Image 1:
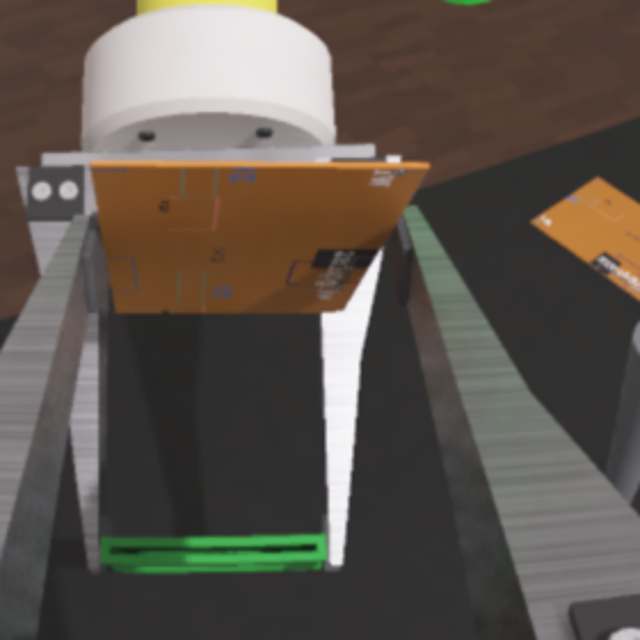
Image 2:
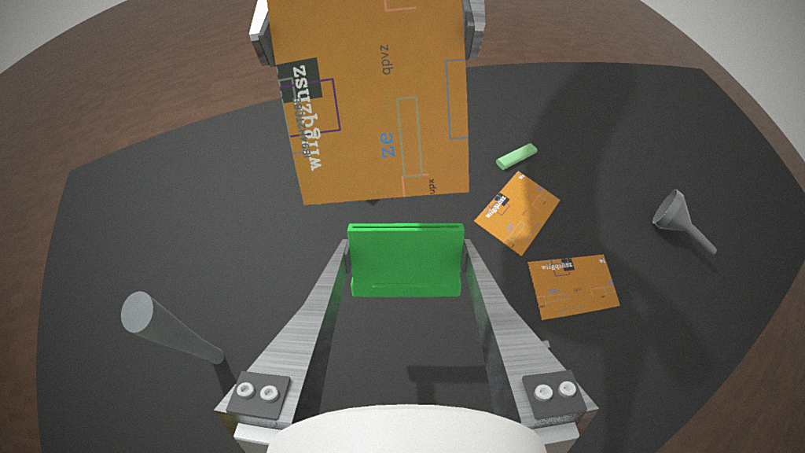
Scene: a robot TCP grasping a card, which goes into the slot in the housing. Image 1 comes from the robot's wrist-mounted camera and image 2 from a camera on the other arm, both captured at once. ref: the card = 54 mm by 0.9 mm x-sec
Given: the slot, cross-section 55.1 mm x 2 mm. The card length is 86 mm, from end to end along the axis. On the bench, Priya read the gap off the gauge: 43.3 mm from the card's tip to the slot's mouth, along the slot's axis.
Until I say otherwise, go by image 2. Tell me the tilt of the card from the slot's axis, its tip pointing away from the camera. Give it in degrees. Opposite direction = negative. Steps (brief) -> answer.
If it were straight, the card would be seen about 64° from end-on
It's seen about 64° from end-on
Its back end leans 64 - 64 = 0°
Final answer: 0
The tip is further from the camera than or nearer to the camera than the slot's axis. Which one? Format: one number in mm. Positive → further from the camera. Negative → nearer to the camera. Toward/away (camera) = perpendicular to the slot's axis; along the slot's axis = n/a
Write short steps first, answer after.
Tip at (384, 198), slot at (405, 226)
Gap along the axis ≈ 43.3 mm
Pushed straight in, it lands at (388, 298)
Its miss has a component of 70.5 px nearer to the camera
Scale that way ≈ 1.31 px/mm
Offset = 70.5 / 1.31 = 53.8 mm
Final answer: -53.8
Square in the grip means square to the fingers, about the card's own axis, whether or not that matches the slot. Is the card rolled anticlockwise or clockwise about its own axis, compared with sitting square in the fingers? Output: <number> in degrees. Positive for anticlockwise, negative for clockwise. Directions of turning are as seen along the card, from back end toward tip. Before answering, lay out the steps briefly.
Across its tip, its midline runs from (308, 204) to (464, 192)
Square in the fingers, that would run from (308, 204) to (464, 192)
So it's rolled about 0°
Final answer: 0
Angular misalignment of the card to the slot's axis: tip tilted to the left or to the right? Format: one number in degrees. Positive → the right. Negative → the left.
5
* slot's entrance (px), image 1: (212, 550)
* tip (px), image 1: (230, 311)
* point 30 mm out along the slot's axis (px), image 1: (207, 545)
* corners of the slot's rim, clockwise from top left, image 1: (110, 547), (315, 543), (315, 551), (110, 554)
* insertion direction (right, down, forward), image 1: [0.02, 0.40, 0.92]
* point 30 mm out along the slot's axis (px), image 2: (405, 172)
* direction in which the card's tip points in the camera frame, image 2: [0.09, 0.86, 0.50]
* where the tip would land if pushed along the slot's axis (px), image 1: (234, 354)
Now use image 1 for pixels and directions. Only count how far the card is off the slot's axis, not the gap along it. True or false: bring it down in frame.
True
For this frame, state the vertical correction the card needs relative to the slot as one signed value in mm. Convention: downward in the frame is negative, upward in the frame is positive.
-54.3 mm
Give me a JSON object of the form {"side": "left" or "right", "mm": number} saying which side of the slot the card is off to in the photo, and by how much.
{"side": "right", "mm": 5.7}
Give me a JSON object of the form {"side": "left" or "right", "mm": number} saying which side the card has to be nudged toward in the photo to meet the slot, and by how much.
{"side": "left", "mm": 5.7}
